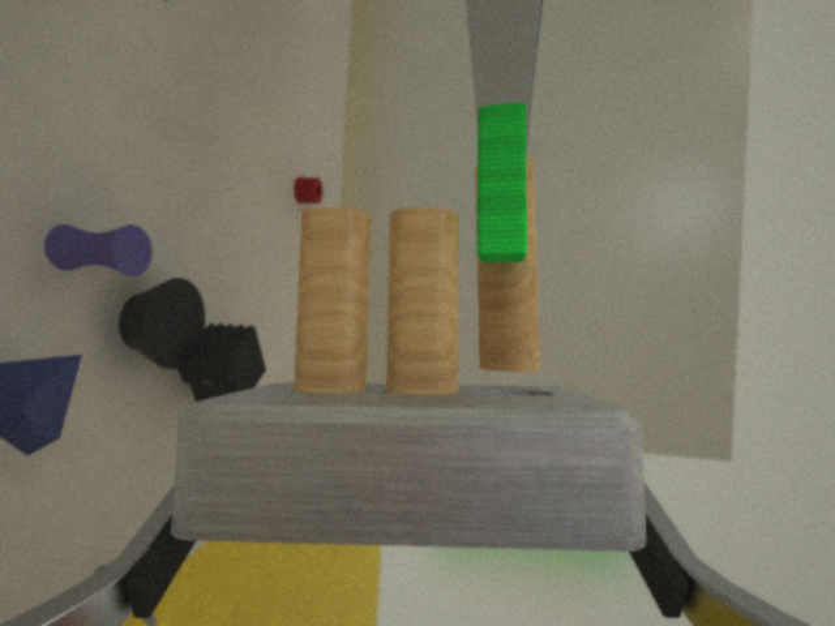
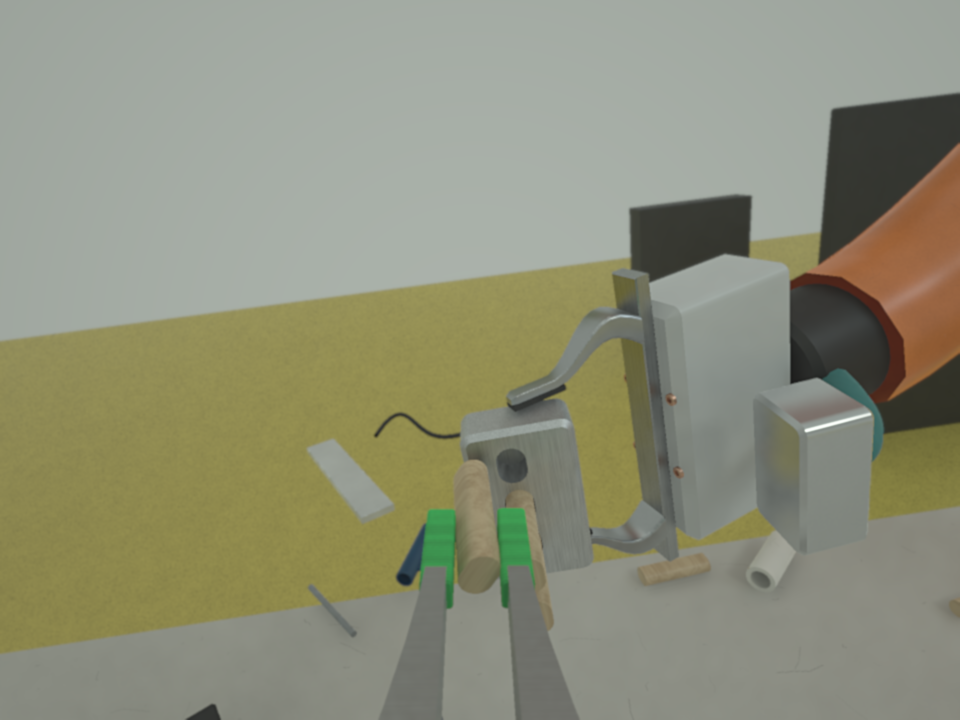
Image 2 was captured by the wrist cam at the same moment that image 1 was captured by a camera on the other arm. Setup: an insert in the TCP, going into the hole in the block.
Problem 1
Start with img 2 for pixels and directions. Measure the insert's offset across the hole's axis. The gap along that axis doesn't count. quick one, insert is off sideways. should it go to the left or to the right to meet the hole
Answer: to the right

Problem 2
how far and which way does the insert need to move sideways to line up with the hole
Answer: 14 mm right

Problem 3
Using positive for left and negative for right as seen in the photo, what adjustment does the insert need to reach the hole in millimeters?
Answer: -14 mm

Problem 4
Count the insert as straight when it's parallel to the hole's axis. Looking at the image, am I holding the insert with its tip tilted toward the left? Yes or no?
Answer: Yes

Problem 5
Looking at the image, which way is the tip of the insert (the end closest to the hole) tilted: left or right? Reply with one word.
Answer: left

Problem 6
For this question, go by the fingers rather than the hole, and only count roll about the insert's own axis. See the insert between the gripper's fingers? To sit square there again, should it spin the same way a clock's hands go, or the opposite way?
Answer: It should spin the opposite way to a clock's hands, by 31°.

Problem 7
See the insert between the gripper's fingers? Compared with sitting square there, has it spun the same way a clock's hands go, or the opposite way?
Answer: It has spun the same way as a clock's hands, by 31°.

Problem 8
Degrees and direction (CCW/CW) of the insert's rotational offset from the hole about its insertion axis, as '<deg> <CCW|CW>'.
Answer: 42 CW

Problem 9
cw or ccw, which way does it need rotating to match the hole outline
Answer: ccw

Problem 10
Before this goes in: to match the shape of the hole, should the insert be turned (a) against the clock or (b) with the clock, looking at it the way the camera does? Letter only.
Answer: a

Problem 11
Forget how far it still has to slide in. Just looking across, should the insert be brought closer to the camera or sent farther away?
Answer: closer

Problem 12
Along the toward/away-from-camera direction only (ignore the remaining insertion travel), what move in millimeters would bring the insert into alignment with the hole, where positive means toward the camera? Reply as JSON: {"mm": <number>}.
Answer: {"mm": 1}

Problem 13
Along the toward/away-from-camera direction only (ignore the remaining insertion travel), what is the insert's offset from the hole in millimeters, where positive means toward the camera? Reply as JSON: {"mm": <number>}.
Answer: {"mm": -1}
